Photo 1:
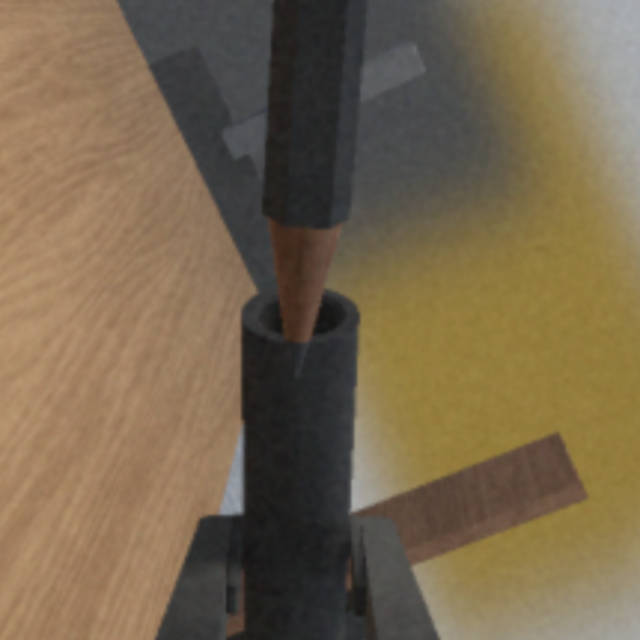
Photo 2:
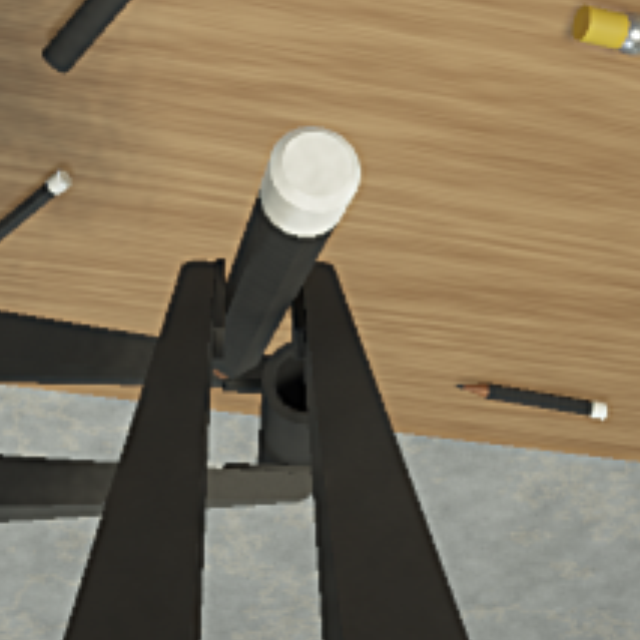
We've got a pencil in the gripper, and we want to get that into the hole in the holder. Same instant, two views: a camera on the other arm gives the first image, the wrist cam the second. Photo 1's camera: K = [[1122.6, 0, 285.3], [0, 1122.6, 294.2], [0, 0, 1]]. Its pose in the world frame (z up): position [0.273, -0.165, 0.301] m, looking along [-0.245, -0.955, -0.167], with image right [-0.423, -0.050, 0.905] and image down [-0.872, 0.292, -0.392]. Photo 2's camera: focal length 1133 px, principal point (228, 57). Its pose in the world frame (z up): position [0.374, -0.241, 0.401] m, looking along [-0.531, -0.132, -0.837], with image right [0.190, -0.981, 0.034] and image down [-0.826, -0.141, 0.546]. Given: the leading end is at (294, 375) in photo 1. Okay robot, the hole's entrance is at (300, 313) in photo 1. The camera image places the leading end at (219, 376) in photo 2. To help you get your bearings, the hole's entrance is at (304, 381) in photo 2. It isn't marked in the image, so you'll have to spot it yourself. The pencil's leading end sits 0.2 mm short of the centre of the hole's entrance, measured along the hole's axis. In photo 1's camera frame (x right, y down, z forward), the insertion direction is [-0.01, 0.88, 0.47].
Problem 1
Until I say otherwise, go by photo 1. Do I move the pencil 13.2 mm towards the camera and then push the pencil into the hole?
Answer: Not yet. That move goes the wrong way. Swing the pencil's rear end 3° left and 7° towards the camera, pivoting on its leading end. Move the pencil 13.2 mm away from the camera. Then slide it straight in.
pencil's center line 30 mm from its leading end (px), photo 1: (315, 78)
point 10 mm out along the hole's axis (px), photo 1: (301, 231)
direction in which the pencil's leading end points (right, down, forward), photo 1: [-0.06, 0.93, 0.37]
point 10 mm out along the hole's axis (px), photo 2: (307, 362)
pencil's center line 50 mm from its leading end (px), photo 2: (263, 281)
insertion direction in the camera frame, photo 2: [0.01, 0.52, 0.86]
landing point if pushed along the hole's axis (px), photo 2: (219, 376)
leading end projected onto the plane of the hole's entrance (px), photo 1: (294, 377)
